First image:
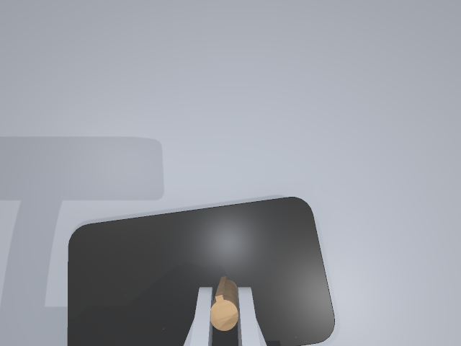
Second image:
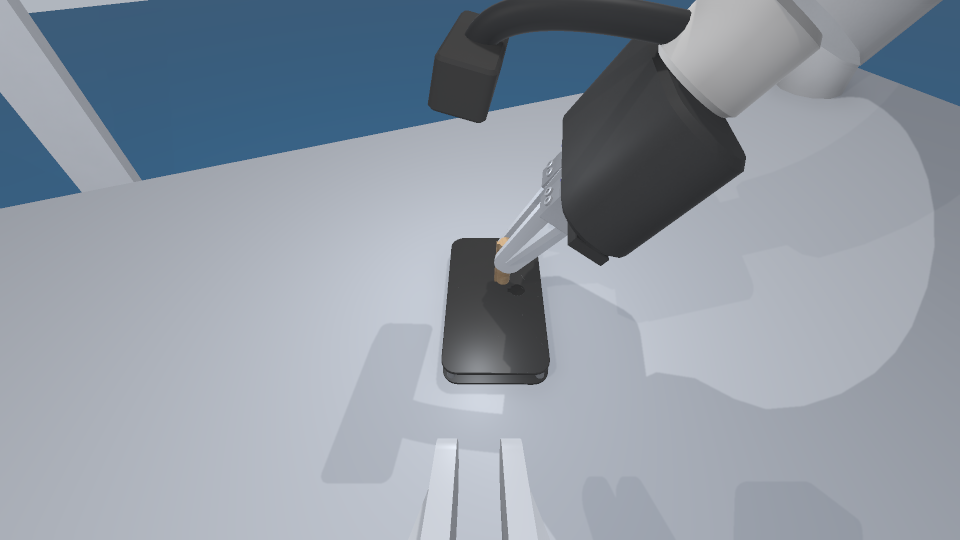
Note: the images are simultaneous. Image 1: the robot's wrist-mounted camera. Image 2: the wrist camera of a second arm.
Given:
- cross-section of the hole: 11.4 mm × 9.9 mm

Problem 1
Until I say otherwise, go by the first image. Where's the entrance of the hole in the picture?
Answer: (212, 315)

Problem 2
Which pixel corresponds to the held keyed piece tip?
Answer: (227, 290)

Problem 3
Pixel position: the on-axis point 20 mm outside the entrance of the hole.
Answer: (209, 329)

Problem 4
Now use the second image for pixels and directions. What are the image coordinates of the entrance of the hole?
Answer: (517, 289)

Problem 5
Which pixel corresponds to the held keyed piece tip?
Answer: (502, 279)

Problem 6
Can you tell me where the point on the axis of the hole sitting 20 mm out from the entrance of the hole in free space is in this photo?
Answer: (518, 269)

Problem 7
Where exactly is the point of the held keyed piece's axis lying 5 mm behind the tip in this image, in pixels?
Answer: (503, 274)

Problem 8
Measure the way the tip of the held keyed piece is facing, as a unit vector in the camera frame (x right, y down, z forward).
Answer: [-0.02, 0.68, 0.73]

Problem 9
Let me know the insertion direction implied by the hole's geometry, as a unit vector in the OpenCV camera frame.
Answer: [0.02, 0.71, 0.71]

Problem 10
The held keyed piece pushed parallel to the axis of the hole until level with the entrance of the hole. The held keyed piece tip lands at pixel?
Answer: (502, 281)

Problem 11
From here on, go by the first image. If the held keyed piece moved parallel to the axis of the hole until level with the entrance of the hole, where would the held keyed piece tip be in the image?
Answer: (227, 289)

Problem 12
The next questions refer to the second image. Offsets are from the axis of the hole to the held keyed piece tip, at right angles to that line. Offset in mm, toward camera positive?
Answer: -7.3 mm

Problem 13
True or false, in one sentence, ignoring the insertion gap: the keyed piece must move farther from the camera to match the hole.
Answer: False, it must not move farther from the camera.

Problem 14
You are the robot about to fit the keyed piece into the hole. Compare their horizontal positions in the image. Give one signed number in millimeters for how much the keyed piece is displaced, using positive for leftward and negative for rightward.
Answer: +10.3 mm

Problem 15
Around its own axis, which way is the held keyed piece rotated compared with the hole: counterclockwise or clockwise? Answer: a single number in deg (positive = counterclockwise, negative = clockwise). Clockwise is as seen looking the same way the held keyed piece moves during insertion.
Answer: +8.7

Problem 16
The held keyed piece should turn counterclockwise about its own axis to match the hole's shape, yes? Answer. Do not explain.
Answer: No
